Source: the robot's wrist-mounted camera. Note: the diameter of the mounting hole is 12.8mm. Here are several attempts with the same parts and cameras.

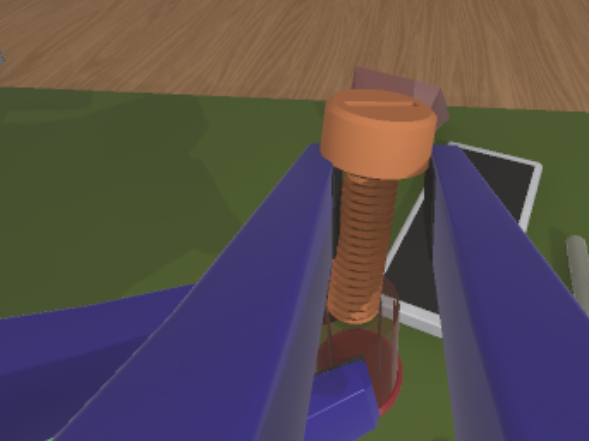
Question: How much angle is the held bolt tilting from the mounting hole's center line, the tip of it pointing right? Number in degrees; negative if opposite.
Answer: -9
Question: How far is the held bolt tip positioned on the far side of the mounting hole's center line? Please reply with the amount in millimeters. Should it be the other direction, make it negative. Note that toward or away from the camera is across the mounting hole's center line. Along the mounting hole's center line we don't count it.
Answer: -2.0
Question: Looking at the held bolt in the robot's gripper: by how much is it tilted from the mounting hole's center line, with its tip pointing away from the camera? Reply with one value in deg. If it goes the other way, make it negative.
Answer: -17
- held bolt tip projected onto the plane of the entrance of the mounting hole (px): (352, 311)

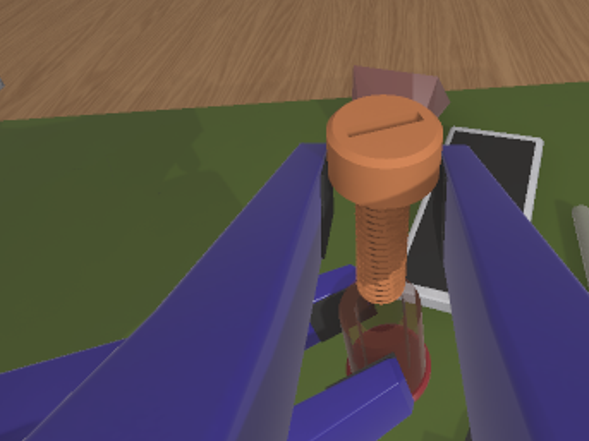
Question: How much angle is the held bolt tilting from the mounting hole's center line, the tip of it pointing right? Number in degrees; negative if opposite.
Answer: -6
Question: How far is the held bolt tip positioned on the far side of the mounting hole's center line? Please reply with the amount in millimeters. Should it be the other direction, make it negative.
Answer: -1.2
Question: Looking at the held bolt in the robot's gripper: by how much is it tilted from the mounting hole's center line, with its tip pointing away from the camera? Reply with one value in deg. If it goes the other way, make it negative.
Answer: -2
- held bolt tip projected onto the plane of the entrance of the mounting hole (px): (384, 310)

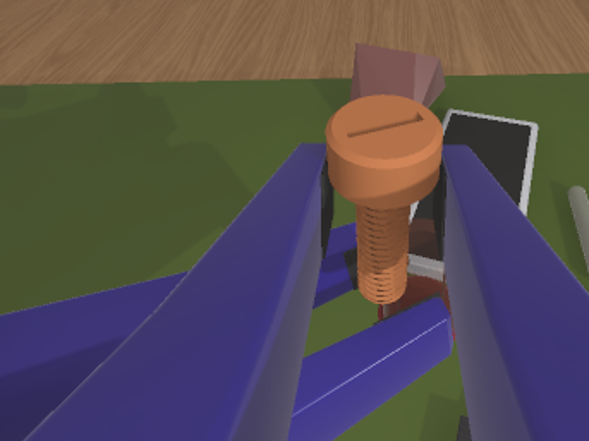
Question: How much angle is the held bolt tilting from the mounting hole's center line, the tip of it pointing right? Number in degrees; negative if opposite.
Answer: -1
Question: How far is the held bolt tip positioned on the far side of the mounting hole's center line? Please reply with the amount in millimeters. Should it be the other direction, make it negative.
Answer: -10.8
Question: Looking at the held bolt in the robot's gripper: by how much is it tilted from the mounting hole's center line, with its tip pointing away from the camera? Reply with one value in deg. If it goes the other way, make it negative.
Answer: -3
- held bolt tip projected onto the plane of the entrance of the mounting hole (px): (382, 286)

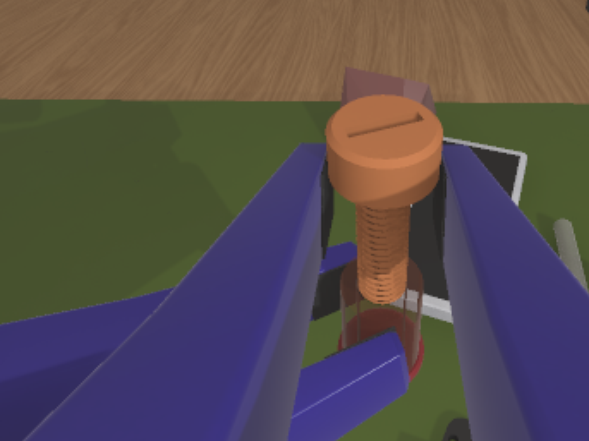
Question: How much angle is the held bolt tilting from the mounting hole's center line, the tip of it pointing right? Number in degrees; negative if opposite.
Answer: 0
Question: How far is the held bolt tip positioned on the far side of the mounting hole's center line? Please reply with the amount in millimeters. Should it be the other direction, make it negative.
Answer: -4.0
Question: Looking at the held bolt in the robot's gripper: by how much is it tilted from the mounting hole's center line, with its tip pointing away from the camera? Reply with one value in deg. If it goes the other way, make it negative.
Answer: 0
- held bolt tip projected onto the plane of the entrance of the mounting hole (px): (381, 296)

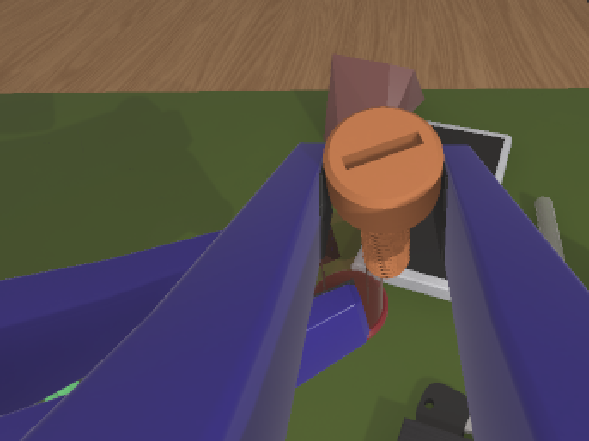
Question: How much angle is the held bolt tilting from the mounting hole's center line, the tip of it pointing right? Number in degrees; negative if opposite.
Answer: 2
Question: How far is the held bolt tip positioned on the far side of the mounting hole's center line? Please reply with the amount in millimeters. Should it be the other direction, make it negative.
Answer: -7.4
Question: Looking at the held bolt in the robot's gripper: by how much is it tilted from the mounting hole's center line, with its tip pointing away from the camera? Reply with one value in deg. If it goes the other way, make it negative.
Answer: 16
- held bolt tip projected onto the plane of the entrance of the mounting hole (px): (386, 260)

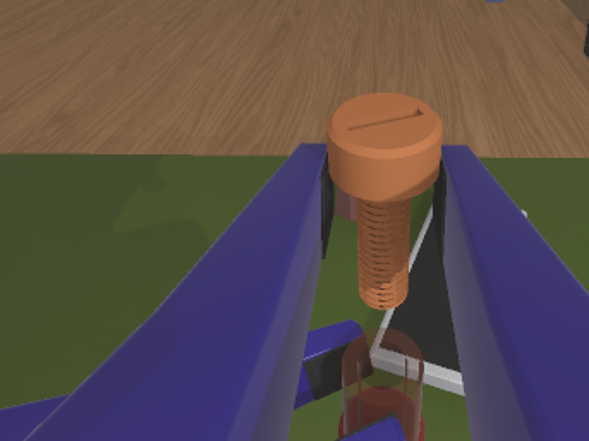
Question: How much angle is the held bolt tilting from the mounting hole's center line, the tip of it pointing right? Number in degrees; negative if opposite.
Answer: 0
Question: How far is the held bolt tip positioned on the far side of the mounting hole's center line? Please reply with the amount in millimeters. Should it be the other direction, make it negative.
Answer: 1.6
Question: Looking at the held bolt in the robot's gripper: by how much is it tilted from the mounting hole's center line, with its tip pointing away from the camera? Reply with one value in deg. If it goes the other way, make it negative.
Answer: 0
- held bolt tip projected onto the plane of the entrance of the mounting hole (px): (382, 358)

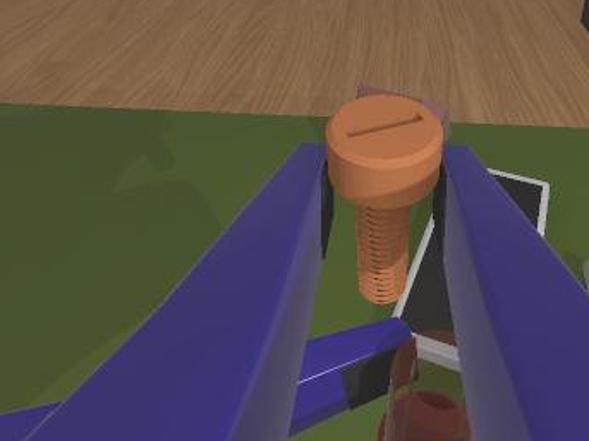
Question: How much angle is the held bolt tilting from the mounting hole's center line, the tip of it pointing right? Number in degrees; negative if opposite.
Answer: 2
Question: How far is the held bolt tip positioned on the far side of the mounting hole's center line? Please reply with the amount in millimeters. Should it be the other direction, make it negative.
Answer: 19.2
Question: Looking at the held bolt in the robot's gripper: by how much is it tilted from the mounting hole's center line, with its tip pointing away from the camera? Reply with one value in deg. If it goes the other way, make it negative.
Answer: 1
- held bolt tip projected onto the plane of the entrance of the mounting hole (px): (381, 285)

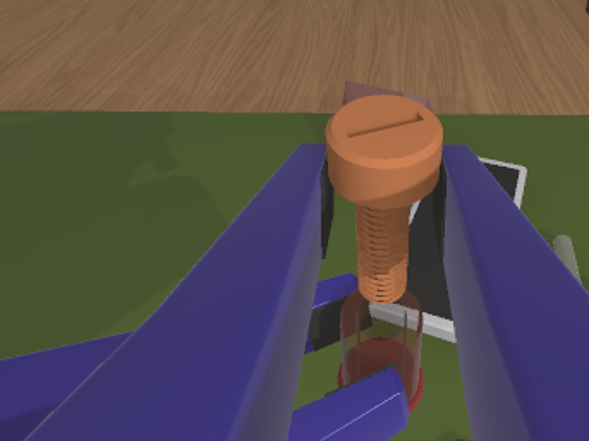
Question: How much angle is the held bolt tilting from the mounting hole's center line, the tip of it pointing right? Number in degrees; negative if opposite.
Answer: 0
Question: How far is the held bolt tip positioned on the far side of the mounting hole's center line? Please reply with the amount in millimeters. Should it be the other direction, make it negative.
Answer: 0.0
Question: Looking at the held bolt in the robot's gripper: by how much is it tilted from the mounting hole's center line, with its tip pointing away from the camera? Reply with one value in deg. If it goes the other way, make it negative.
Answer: 0
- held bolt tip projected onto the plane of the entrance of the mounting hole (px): (381, 316)
